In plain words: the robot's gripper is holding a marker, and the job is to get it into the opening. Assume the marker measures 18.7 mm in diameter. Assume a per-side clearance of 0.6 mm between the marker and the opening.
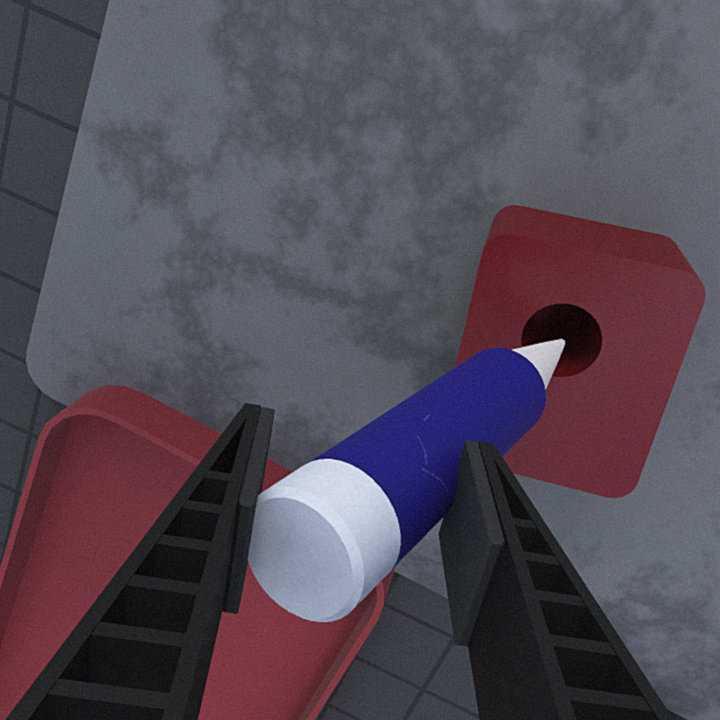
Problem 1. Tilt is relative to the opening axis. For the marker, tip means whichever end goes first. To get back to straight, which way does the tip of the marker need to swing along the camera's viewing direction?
Toward the camera

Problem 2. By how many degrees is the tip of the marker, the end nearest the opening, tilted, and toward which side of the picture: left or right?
16.9° to the right

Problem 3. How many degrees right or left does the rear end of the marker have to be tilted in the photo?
16.9° right.

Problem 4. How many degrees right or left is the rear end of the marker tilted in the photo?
16.9° left.
